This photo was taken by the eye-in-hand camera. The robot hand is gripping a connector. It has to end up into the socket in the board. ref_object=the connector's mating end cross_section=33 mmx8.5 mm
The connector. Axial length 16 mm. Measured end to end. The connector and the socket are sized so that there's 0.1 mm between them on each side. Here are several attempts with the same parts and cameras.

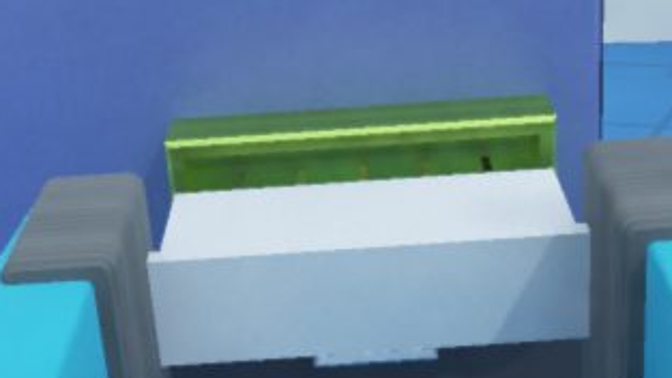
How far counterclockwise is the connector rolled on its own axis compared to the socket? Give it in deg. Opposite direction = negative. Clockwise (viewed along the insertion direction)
0

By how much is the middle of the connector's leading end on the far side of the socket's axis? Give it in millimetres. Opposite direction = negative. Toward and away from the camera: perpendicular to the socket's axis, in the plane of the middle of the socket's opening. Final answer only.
0.0

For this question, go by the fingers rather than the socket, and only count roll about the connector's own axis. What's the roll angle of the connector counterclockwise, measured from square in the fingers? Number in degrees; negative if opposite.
0

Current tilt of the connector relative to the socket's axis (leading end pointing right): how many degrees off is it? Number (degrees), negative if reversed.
0

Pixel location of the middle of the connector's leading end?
(366, 226)

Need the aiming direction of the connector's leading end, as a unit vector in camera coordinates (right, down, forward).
[-0.03, -0.47, 0.88]

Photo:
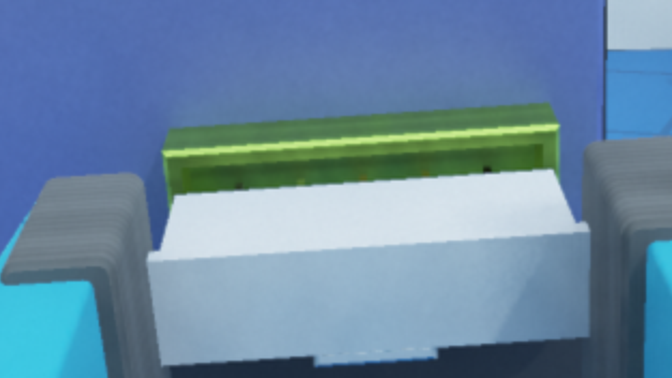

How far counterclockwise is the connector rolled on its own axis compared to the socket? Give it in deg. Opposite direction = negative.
0

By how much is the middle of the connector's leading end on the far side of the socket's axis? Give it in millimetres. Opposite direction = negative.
0.1

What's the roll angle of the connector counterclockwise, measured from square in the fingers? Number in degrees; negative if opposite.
0

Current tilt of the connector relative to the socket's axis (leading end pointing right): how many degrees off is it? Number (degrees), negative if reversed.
0

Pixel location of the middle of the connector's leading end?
(366, 227)

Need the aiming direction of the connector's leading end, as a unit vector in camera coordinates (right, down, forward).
[-0.03, -0.46, 0.89]

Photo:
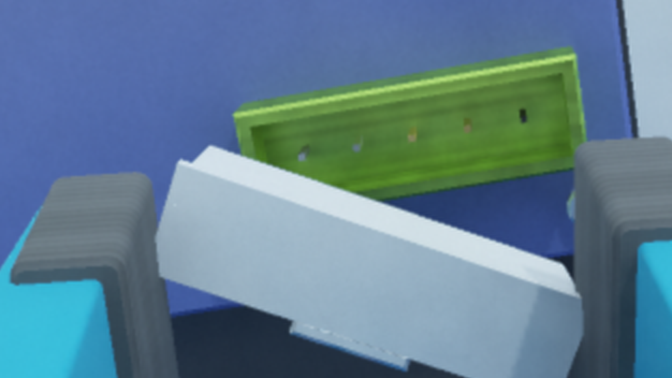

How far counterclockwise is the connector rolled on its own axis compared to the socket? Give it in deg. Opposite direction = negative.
-29

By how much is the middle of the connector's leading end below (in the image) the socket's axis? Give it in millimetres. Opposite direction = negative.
4.9

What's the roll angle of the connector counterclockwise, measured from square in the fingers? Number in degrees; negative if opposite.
-22

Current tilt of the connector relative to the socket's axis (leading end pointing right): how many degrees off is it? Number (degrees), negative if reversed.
-3

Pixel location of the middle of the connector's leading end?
(372, 250)

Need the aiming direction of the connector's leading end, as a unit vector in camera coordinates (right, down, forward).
[0.01, -0.28, 0.96]

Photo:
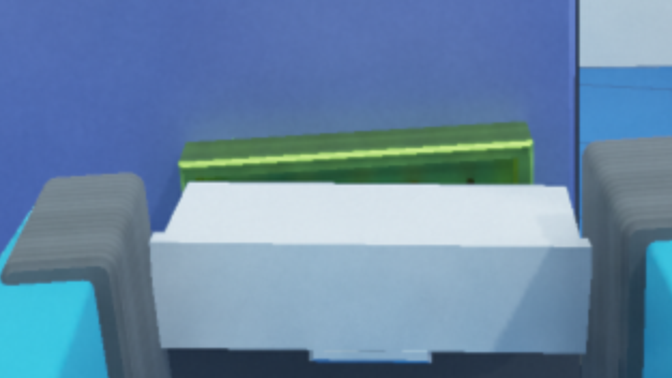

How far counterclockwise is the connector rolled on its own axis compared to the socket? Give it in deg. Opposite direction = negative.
-4

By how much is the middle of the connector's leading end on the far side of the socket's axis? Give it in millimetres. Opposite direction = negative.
-5.8

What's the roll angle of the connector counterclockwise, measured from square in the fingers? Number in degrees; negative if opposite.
-4

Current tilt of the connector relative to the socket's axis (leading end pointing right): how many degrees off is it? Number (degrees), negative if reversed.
2

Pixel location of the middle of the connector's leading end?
(376, 229)

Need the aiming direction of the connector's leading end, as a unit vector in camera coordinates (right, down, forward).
[0.03, -0.44, 0.90]

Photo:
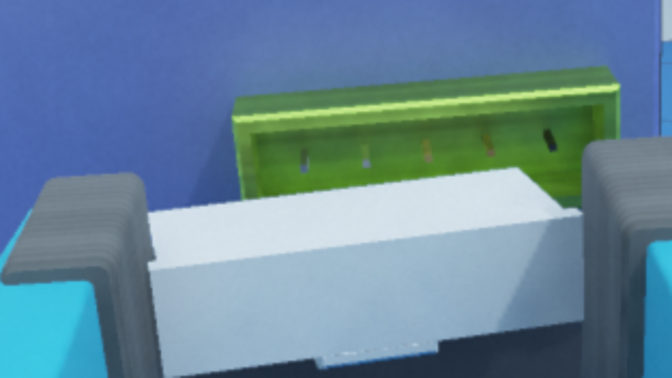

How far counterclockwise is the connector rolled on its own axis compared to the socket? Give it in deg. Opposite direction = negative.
-1

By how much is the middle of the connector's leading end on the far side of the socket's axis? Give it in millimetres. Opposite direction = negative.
2.0

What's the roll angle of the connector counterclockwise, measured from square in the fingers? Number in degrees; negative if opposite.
0

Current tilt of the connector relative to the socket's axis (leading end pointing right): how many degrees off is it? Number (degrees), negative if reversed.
-10

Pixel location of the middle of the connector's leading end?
(338, 235)

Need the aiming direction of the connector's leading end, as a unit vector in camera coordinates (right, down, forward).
[-0.20, -0.40, 0.90]

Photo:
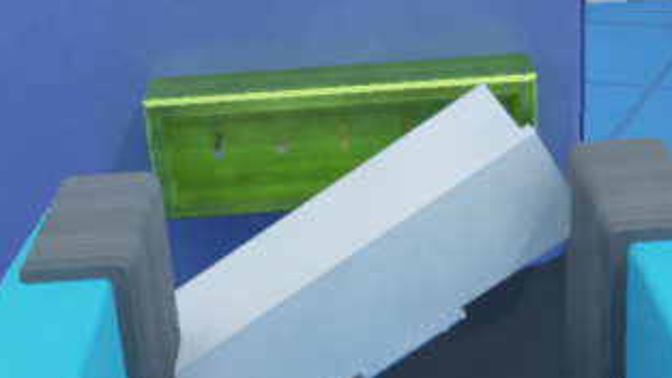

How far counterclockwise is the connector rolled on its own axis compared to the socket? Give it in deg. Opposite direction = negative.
29

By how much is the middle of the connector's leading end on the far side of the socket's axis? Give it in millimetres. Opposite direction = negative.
3.4

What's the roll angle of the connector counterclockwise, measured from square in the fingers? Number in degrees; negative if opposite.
29

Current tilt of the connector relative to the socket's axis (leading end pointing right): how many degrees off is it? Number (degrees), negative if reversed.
-7

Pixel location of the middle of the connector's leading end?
(349, 226)

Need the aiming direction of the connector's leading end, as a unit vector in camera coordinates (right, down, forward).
[-0.15, -0.46, 0.88]

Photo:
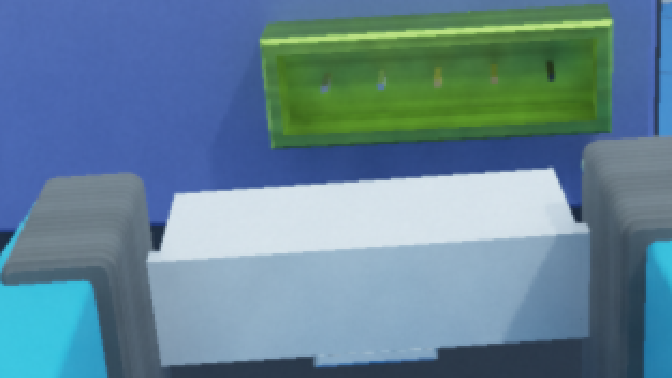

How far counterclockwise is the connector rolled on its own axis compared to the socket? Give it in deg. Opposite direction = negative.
0

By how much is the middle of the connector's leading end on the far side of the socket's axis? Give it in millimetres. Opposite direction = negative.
4.5

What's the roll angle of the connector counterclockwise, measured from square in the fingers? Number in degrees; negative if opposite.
0

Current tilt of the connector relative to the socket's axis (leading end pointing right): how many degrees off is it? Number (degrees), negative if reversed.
-5

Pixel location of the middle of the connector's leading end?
(366, 226)

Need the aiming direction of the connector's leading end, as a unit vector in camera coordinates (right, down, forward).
[-0.03, -0.47, 0.88]

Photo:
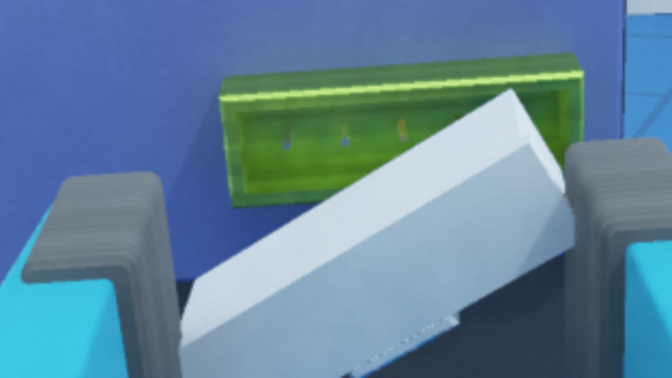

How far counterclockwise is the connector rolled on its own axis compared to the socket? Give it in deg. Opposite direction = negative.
29

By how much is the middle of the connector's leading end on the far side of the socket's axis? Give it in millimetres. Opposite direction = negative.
0.1

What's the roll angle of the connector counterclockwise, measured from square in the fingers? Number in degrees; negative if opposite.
29

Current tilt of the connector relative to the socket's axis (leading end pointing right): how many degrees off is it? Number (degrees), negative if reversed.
3

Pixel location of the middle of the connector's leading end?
(374, 225)

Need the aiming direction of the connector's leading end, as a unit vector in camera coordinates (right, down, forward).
[0.03, -0.47, 0.88]
